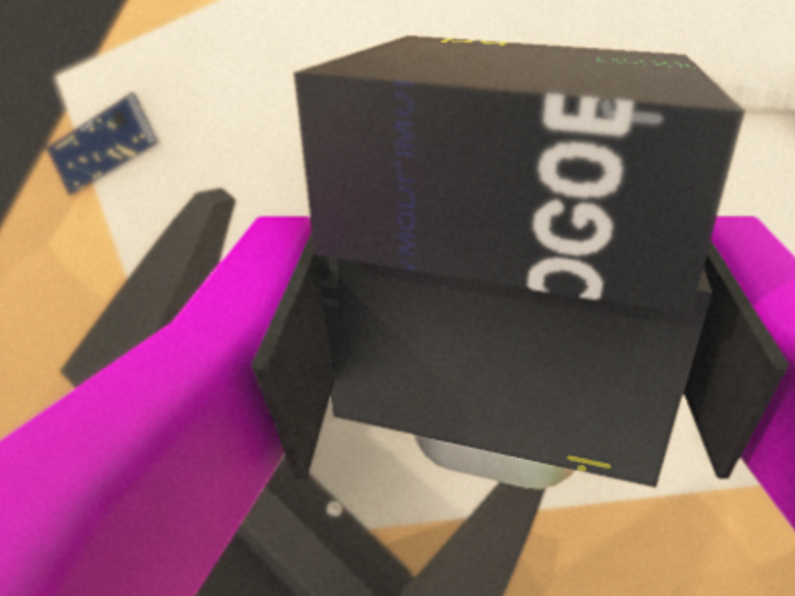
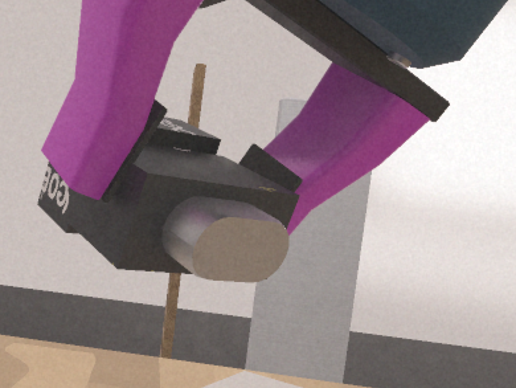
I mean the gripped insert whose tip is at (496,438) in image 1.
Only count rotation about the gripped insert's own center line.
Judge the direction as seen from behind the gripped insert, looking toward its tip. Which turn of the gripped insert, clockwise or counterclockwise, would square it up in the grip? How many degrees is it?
counterclockwise, 13 degrees
